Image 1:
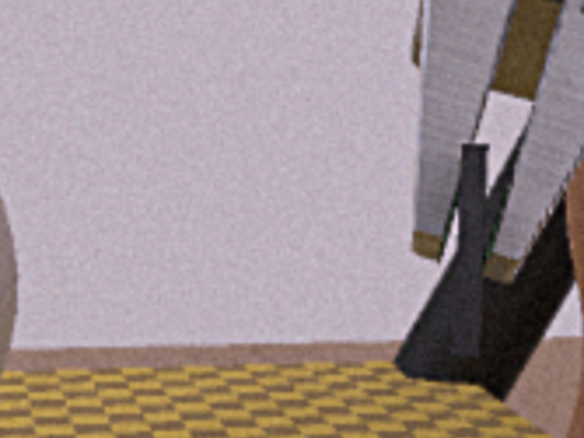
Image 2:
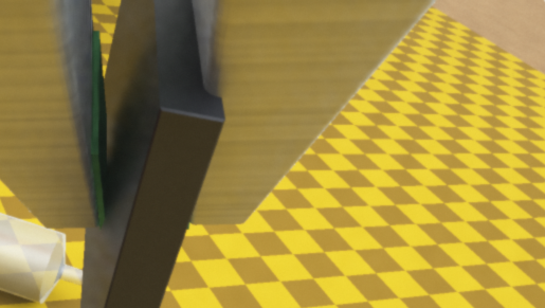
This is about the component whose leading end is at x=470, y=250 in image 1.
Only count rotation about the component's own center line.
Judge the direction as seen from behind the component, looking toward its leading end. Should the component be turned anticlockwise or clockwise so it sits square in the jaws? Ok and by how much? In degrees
anticlockwise, 14.0 deg
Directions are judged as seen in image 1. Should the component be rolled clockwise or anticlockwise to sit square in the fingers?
clockwise
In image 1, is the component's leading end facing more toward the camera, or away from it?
toward
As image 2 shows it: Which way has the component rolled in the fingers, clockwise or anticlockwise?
clockwise
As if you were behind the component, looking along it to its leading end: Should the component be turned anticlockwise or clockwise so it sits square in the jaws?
anticlockwise
